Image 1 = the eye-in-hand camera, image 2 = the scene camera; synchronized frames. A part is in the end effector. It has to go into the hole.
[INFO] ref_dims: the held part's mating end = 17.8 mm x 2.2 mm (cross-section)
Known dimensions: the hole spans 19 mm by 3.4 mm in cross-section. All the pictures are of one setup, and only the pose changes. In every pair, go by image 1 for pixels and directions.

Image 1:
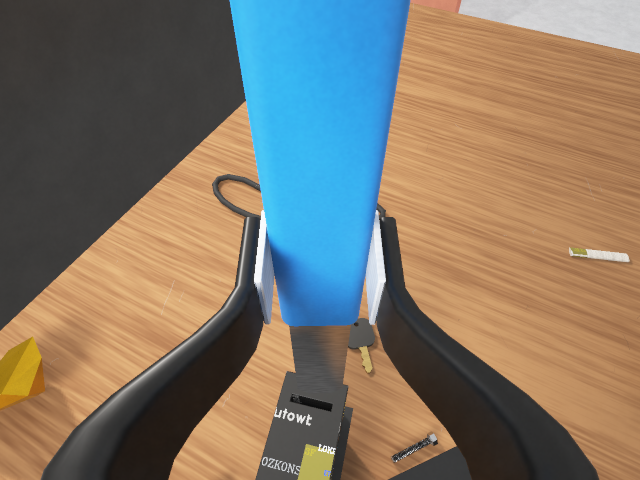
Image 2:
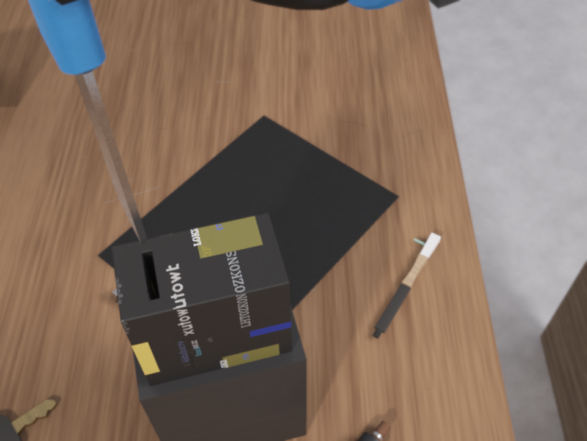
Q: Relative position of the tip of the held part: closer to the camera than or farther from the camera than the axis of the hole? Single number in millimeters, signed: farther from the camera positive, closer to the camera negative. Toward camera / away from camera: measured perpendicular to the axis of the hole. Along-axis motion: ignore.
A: -1.0
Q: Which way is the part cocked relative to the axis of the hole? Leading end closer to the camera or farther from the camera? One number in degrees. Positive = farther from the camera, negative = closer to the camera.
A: 0
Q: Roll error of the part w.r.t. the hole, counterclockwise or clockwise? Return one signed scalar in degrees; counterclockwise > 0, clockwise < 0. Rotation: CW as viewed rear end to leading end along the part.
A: 14
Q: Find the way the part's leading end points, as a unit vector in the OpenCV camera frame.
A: [0.00, 0.60, 0.80]
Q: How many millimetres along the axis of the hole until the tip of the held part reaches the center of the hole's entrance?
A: 18.3 mm

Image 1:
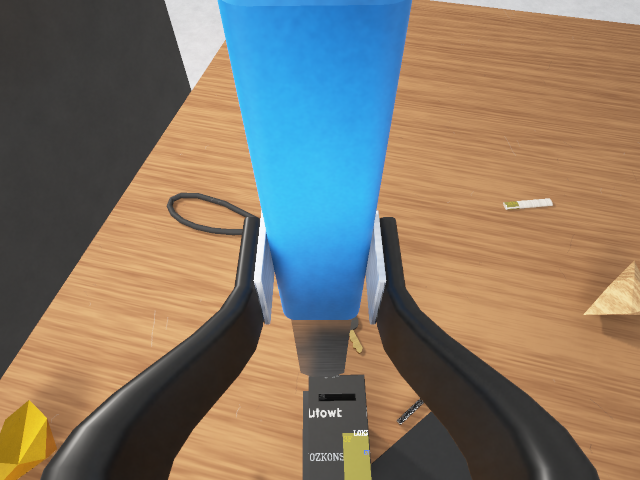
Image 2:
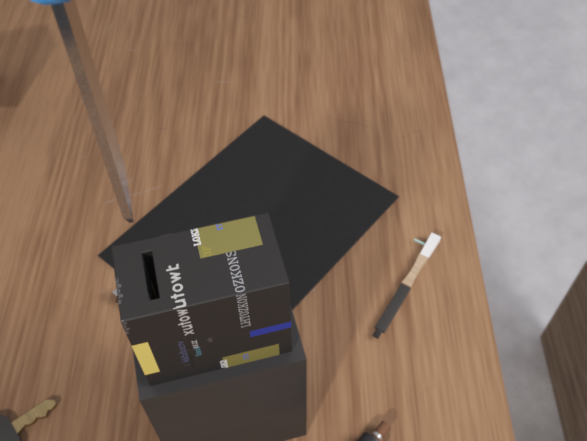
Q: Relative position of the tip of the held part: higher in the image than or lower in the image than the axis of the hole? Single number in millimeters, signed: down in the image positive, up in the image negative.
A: 1.8
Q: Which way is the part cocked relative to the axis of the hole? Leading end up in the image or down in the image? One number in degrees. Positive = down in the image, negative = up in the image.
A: -1
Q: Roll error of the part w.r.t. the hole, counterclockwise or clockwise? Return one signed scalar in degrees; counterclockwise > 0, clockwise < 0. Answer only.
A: -1
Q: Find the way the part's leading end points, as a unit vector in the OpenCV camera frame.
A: [0.01, 0.55, 0.84]
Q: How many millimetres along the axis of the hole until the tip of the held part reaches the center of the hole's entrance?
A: 45.1 mm
